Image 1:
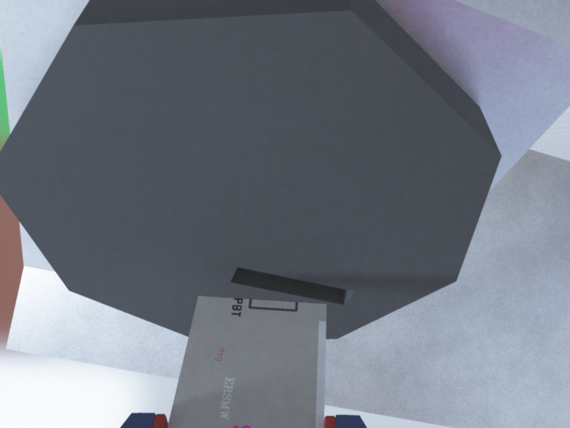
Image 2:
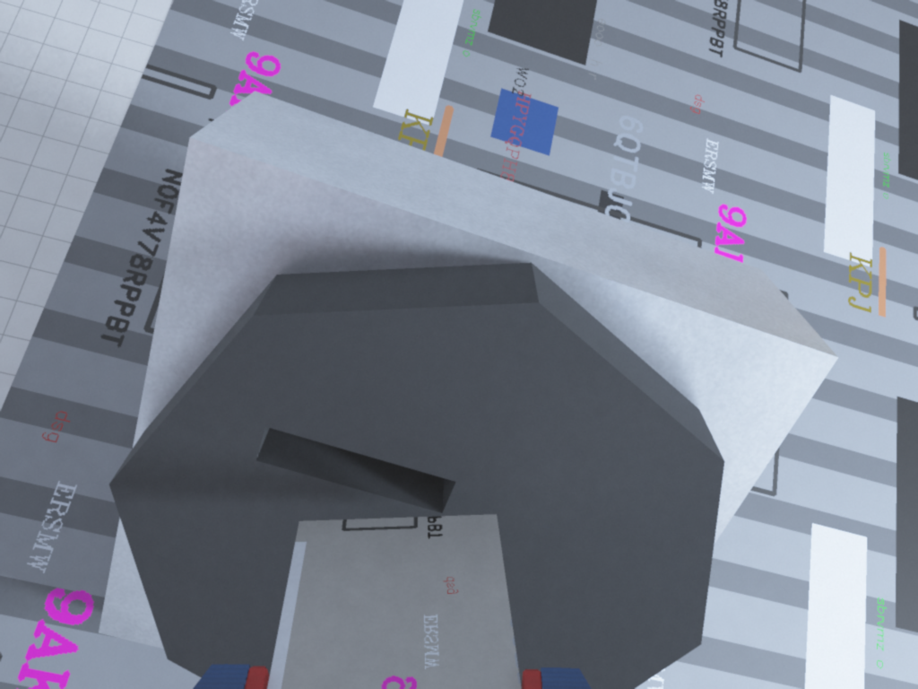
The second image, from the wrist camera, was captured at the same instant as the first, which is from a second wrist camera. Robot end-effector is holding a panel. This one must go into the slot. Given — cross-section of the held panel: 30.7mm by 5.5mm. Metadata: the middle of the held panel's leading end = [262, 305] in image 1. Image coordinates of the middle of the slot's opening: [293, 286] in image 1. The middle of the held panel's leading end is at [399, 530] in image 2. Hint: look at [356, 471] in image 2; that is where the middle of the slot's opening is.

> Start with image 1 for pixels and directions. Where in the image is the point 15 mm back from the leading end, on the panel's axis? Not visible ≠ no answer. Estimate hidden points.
[255, 363]
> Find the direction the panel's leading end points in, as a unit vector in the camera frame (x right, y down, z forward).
[0.08, -0.73, 0.68]
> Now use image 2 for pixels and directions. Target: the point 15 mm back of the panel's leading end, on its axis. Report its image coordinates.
[397, 603]
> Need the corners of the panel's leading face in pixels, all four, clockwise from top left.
[299, 520], [496, 513], [495, 540], [302, 547]
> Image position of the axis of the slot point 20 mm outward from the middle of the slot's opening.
[338, 557]
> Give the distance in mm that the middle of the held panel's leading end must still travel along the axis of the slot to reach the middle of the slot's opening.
8.7 mm
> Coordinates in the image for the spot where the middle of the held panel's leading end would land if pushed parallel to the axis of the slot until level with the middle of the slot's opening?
[403, 495]
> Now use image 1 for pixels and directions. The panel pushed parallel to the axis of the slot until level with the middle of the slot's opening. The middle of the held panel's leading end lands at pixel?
[263, 275]
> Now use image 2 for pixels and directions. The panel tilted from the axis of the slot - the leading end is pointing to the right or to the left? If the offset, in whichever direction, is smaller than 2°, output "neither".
left
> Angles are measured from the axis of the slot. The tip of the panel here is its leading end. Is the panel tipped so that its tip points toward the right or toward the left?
Its tip points toward the left.
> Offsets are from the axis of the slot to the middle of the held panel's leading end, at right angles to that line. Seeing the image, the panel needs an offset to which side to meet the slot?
The left
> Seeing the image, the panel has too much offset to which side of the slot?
The right
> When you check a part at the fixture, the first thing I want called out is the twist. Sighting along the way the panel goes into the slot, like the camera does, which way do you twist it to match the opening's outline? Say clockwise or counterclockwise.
clockwise
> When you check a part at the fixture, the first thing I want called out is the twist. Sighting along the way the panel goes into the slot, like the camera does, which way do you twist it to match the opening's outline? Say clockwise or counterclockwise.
clockwise
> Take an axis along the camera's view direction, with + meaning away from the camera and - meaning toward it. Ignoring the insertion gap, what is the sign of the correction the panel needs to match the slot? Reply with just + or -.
-
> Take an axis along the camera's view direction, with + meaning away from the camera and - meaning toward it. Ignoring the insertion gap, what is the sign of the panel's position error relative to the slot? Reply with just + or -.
+
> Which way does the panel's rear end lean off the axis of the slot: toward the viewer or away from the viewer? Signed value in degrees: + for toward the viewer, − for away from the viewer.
0
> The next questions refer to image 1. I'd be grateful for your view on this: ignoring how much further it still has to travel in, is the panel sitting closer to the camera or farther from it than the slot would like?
closer
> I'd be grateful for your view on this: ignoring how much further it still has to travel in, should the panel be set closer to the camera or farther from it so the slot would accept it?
farther
